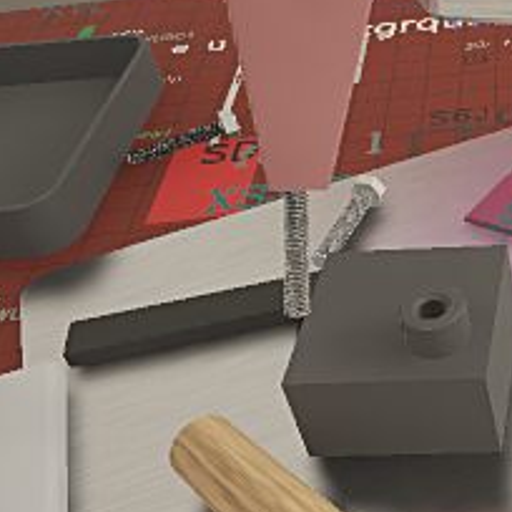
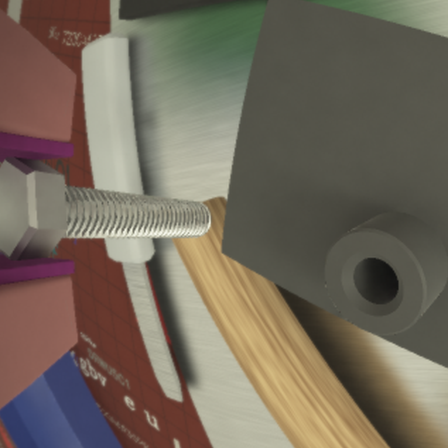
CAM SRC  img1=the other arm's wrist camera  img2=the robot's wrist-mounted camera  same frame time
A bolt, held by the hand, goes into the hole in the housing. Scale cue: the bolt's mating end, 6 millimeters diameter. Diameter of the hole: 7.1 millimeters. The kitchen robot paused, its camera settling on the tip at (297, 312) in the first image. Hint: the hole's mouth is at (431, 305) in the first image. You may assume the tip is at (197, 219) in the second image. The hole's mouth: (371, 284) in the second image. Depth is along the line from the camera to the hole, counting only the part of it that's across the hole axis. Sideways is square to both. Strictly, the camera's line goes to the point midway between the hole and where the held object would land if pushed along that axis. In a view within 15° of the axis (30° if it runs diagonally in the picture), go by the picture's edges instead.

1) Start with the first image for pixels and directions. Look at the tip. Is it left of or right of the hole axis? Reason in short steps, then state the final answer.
Tip at (297, 312), hole at (431, 305)
Gap along the axis ≈ 2.0 mm
Pushed straight in, it lands at (299, 318)
Its miss has a component of 130.0 px left
Scale that way ≈ 4.23 px/mm
Offset = 130.0 / 4.23 = 30.7 mm
Answer: left

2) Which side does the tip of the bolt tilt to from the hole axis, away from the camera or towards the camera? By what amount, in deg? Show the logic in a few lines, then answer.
If it were straight, the bolt would be seen about 51° from end-on
It's seen about 67° from end-on
Its back end leans 67 - 51 = 16° away from the camera, so its tip points towards the camera
Answer: towards, 16°

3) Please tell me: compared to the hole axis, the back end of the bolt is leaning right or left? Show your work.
Tip at (297, 312)
20 mm back along its center line: (296, 233)
If it were straight, that would be at (274, 247)
The difference has a component of 24.5 px right
At about 4.46 px/mm, that's 24.5 / 4.46 = 5.5 mm
Its back end leans asin(5.5 / 20) = 16° that way, so its tip points left
Answer: right
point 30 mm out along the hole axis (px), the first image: (406, 205)
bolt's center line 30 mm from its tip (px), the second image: (66, 211)
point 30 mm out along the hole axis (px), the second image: (229, 400)
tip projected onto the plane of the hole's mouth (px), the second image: (205, 216)

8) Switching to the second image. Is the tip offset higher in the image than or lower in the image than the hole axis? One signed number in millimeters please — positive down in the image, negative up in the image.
-20.3

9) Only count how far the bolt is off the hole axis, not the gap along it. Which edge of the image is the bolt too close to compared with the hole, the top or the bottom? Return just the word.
top
